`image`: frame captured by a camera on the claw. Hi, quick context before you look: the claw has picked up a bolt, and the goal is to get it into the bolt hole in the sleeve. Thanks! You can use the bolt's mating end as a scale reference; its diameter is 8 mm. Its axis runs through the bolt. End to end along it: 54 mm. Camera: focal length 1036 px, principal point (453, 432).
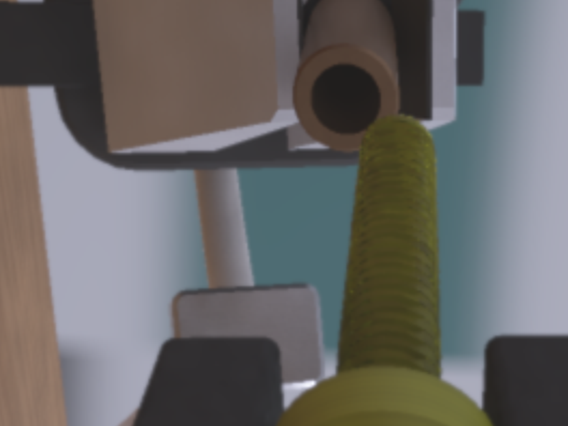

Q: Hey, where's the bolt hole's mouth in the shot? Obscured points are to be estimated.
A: (345, 99)
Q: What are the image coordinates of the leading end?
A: (397, 149)
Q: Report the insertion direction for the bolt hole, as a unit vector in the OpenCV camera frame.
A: [-0.06, -0.54, 0.84]
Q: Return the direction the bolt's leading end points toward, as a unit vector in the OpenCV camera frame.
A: [-0.02, -0.63, 0.77]
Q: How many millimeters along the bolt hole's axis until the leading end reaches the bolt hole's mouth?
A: 21 mm
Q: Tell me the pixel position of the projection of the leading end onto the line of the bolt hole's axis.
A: (341, 155)
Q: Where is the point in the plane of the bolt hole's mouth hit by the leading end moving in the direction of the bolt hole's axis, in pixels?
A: (394, 94)
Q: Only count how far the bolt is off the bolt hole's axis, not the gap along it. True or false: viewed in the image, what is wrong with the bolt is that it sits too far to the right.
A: True
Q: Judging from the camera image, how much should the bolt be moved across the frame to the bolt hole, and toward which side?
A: 6 mm toward the left
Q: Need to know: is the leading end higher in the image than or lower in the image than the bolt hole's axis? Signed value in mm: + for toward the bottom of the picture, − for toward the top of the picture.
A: -1
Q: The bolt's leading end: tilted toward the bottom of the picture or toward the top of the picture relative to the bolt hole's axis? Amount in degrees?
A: Up, 6.4°
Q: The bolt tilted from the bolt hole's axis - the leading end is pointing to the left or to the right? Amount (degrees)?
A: Right, 2.2°
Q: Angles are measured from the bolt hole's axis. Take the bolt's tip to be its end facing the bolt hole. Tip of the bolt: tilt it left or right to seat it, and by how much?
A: Left by 2.2°
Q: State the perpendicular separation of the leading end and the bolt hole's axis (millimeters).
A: 6 mm
